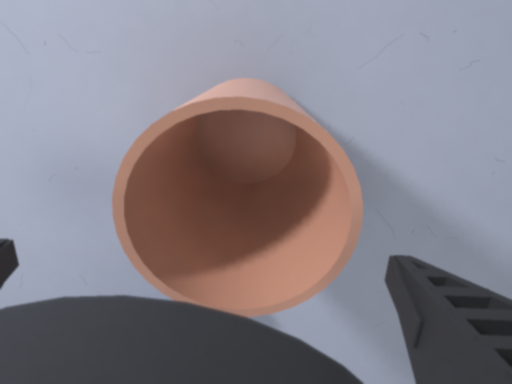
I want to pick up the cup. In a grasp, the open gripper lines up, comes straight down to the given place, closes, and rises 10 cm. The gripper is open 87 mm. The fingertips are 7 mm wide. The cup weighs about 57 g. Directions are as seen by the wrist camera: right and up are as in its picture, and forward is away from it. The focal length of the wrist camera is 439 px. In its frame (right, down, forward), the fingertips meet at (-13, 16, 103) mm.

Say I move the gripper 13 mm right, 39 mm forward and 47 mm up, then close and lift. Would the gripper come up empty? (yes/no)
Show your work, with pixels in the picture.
Open fingertips: (123, 89) and (390, 100)
Their height above the table: 54 mm
Way in: clear.
The fingers overlap it by 26 mm from their tips.
They meet a corner or a slope.
That's too steep for friction to hold.
Answer: yes

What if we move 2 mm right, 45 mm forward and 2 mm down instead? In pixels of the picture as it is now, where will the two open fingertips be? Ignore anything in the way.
(95, 238) and (353, 249)

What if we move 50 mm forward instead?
(94, 232) and (344, 243)

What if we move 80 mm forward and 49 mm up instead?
(121, 109) and (329, 118)

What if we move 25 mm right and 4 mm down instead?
(122, 268) and (491, 284)
